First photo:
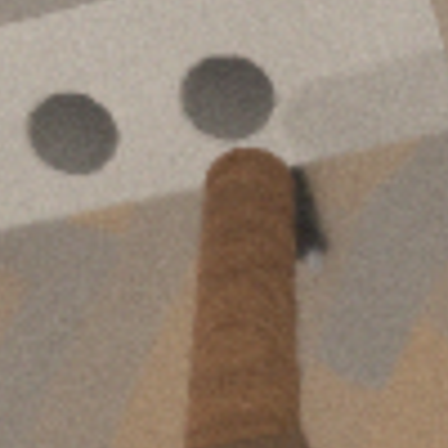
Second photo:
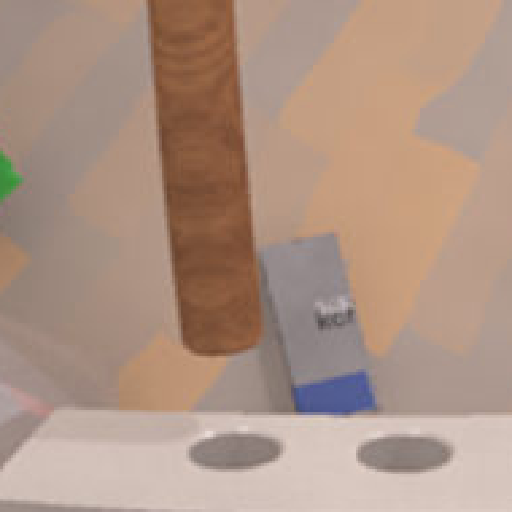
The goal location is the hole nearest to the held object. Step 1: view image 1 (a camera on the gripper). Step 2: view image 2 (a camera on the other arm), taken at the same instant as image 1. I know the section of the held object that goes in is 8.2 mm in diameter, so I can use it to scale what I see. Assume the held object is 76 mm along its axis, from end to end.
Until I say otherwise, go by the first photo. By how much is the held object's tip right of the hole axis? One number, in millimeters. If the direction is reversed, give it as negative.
3
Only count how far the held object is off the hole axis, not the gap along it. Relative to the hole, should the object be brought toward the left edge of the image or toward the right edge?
It should be brought toward the left edge.
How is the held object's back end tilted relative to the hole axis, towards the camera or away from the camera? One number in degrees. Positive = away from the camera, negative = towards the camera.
-1
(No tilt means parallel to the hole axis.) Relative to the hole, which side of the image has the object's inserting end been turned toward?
Left
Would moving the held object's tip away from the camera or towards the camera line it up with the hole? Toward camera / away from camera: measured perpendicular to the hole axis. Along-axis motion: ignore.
towards
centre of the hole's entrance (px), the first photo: [227, 100]
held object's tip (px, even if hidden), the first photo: [248, 182]
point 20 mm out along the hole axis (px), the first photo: [205, 199]
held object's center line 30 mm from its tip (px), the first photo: [244, 370]
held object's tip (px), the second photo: [223, 346]
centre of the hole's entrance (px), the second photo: [234, 447]
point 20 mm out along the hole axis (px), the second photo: [223, 243]
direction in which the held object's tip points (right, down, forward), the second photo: [0.07, 0.98, 0.19]
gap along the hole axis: 9 mm
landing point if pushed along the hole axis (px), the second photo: [228, 427]
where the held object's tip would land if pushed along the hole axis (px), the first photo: [256, 140]
